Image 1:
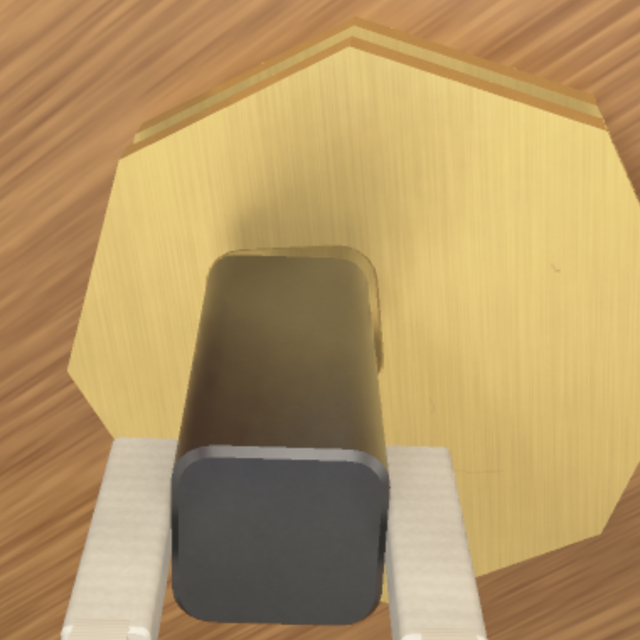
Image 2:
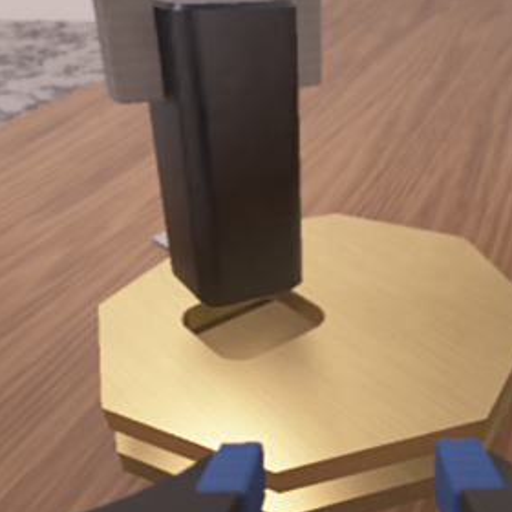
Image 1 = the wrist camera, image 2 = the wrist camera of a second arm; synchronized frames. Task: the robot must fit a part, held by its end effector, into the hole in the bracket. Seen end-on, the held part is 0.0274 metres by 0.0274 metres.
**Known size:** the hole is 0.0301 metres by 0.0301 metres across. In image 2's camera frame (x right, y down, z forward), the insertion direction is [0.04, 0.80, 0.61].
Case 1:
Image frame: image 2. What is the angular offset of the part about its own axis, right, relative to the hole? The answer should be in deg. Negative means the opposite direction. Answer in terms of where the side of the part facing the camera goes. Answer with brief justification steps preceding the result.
Across its tip, its midline runs from (189, 289) to (281, 268)
Matched to the hole, that would run from (192, 292) to (278, 265)
So it's rolled about 8° left
=> -8
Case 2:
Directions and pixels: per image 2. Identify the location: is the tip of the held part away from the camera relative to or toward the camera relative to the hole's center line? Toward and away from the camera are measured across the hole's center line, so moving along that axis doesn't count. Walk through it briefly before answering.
Image 2: tip at (237, 278), hole at (252, 316)
Image 1: tip at (286, 327), hole at (295, 324)
Let g be the gap along the axis, d the offset away from image 2's camera, and s the offset to the right in image 2
s ≈ -2.5 mm
In image 2 it looks 10.0 mm out along the axis: 0.85 g + 0.53 d = 10.0
In image 1 it looks 0.7 mm out along the axis: 0.48 g - 0.85 d + 0.19 s = 0.7
Solving: g = 9.3 mm, d = 3.9 mm
=> Away
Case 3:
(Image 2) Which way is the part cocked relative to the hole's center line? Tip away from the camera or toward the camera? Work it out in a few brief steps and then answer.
If it were straight, the part would be seen about 61° from end-on
It's seen about 65° from end-on
Its tail end leans 65 - 61 = 4° away from the camera, so its tip points toward the camera
=> Toward
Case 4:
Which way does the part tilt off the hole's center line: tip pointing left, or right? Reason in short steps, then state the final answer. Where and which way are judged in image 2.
Tip at (237, 278)
50 mm back along its center line: (219, 63)
If it were straight, that would be at (203, 67)
The difference has a component of 16.2 px right
At about 4.82 px/mm, that's 16.2 / 4.82 = 3.4 mm
Its tail end leans asin(3.4 / 50) = 4° that way, so its tip points left
=> Left
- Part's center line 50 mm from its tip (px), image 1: (280, 490)
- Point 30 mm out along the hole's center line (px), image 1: (277, 413)
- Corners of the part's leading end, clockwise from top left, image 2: (171, 271), (260, 251), (305, 286), (209, 310)
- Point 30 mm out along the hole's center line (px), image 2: (236, 206)
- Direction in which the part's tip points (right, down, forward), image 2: [-0.02, 0.84, 0.54]
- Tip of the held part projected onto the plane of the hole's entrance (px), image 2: (242, 309)
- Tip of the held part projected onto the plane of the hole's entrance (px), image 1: (291, 302)
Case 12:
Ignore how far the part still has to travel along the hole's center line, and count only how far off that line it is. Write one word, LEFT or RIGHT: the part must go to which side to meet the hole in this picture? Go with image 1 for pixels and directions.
RIGHT
